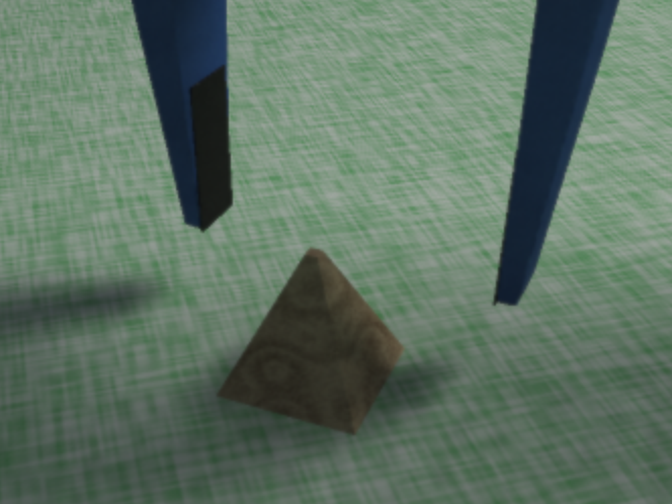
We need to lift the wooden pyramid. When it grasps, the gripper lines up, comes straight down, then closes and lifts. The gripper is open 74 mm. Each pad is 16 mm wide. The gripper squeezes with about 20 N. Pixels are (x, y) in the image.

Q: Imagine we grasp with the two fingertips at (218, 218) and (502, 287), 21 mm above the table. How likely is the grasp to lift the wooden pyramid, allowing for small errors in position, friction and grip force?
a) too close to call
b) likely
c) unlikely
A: c
